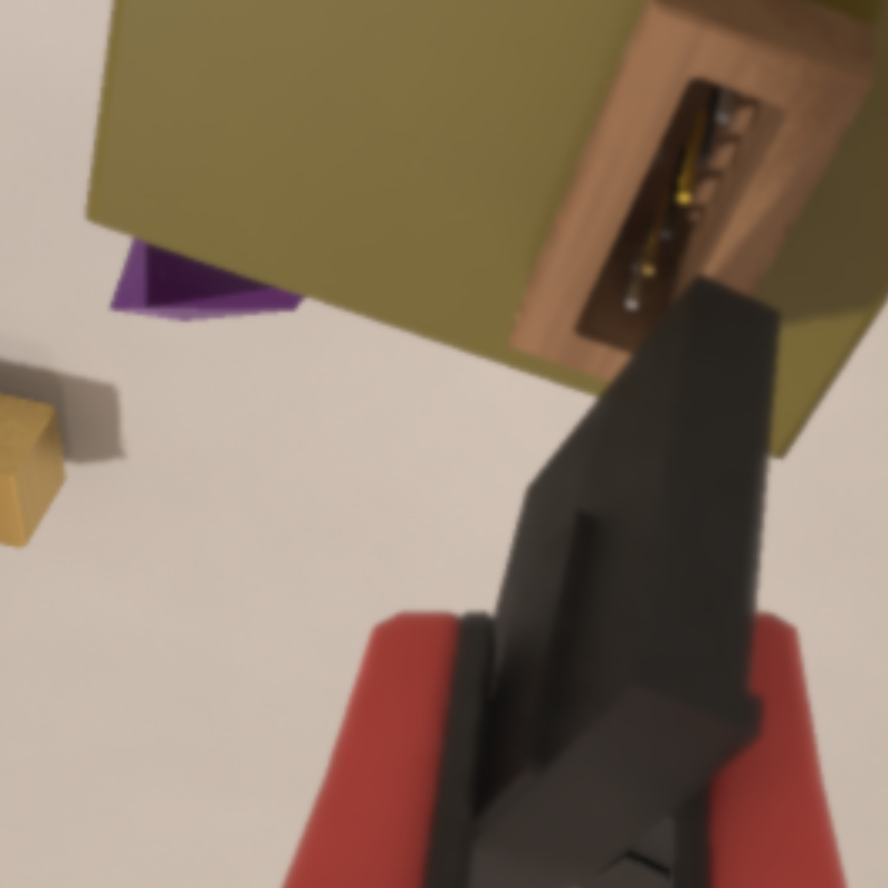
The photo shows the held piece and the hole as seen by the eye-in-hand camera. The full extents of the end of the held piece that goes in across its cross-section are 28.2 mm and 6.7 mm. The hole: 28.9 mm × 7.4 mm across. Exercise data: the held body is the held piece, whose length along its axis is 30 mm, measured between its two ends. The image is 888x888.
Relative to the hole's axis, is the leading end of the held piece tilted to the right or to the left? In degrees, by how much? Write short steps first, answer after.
Leading end at [645, 405]
20 mm back along its center line: [599, 661]
If it were straight, that would be at [593, 663]
The difference has a component of 5.4 px to the right
At about 16.48 px/mm, that's 5.4 / 16.48 = 0.3 mm
Its back end leans asin(0.3 / 20) = 1° that way, so its leading end points to the left
Answer: Left, 1°
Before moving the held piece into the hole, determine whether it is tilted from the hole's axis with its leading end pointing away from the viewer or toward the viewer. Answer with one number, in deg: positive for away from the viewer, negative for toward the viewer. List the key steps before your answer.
Leading end at [645, 405]
20 mm back along its center line: [599, 661]
If it were straight, that would be at [593, 663]
The difference has a component of 2.5 px toward the viewer
At about 9.03 px/mm, that's 2.5 / 9.03 = 0.3 mm
Its back end leans asin(0.3 / 20) = 1° that way, so its leading end points away from the viewer
Answer: 1
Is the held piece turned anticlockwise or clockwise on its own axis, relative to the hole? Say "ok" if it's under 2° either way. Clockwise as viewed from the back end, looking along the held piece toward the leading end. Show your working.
Across its leading end, its midline runs from [604, 386] to [686, 424]
Matched to the hole, that would run from [602, 391] to [688, 420]
So it's rolled about 9° clockwise
Answer: Clockwise
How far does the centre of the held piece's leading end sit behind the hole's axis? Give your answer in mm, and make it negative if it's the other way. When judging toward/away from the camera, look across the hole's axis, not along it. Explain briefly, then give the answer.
Leading end at [645, 405], hole at [672, 230]
Gap along the axis ≈ 10.4 mm
Pushed straight in, it lands at [666, 301]
Its miss has a component of 71.1 px away from the viewer
Scale that way ≈ 9.33 px/mm
Offset = 71.1 / 9.33 = 7.6 mm
Answer: 7.6
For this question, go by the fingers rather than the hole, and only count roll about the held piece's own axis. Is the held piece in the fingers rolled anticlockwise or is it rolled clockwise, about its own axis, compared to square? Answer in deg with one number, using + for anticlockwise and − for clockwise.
-29
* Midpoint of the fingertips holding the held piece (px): [586, 626]
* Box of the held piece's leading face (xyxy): [523, 268, 785, 522]
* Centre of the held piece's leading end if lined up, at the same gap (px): [650, 332]
